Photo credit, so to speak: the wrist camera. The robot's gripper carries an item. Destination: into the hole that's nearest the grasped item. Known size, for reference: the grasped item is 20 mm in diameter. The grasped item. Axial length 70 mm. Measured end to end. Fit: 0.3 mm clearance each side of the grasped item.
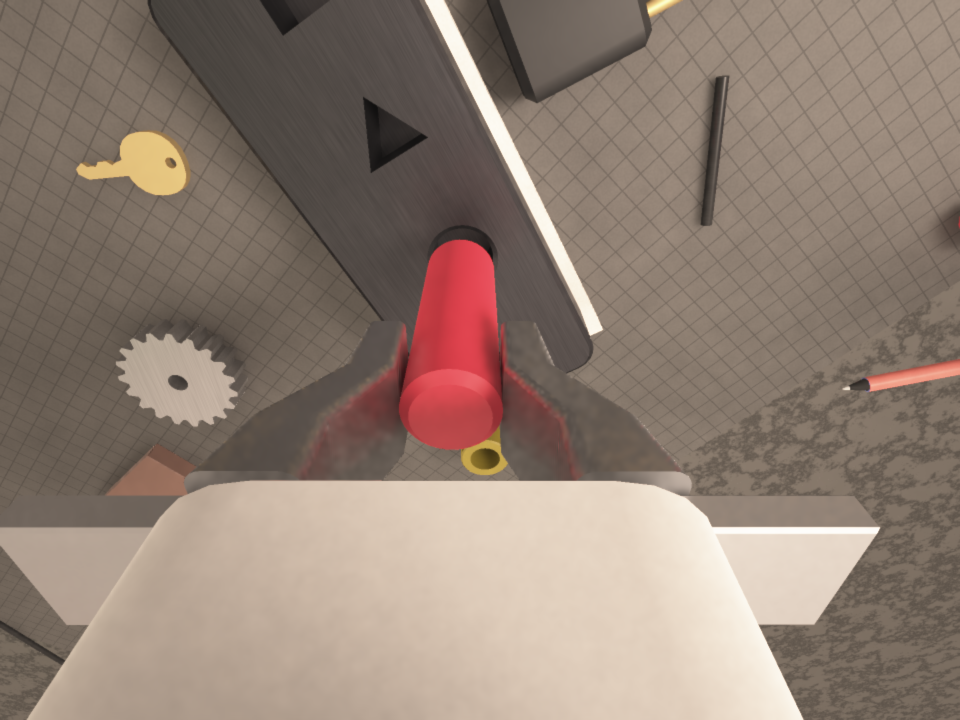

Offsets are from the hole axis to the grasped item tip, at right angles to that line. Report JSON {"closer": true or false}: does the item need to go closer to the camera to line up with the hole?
{"closer": false}
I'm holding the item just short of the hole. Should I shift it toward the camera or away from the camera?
I should shift it away from the camera.
